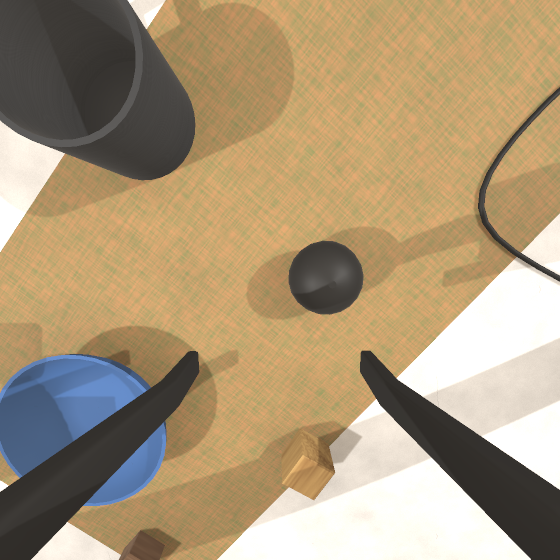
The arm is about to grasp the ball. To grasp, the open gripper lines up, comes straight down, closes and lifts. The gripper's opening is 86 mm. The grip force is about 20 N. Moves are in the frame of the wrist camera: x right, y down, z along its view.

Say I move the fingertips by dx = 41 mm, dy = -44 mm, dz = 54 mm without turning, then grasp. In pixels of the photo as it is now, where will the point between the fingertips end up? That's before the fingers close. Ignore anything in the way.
(334, 279)

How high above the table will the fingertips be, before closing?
32 mm

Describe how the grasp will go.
It's held firmly, and lifts cleanly.
